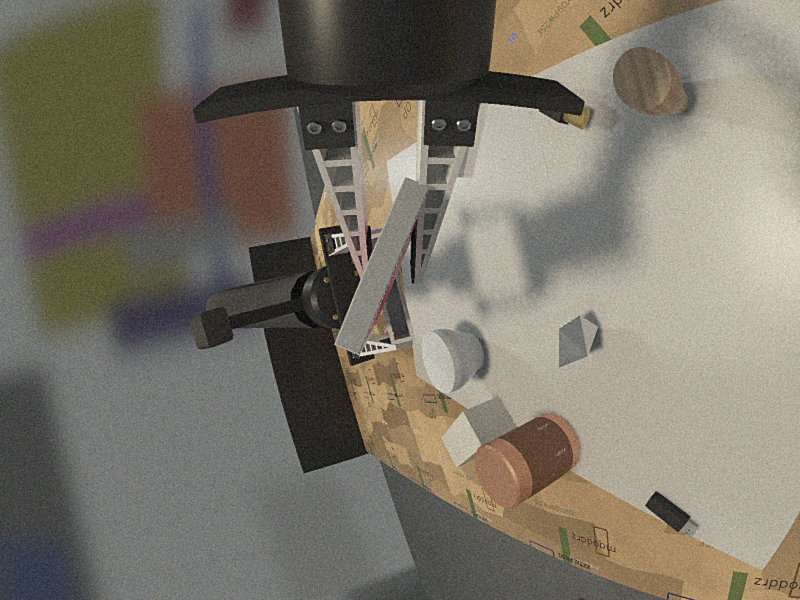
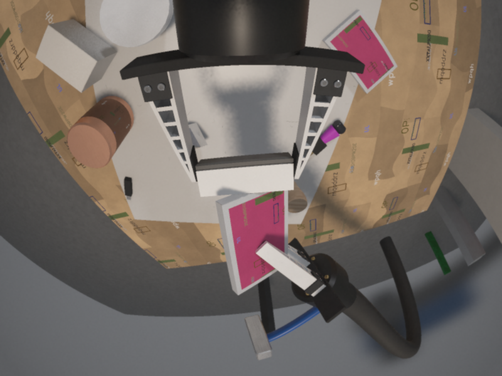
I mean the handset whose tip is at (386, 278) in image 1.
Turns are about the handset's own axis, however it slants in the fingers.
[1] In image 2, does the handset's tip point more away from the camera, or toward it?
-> Toward
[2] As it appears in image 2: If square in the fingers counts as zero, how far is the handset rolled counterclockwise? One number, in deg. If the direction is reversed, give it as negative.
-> +24
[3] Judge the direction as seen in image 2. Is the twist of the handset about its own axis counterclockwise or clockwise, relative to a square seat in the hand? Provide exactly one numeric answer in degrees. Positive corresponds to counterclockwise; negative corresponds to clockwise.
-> +24
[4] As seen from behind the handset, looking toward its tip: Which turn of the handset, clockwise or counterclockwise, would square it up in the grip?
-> Counterclockwise
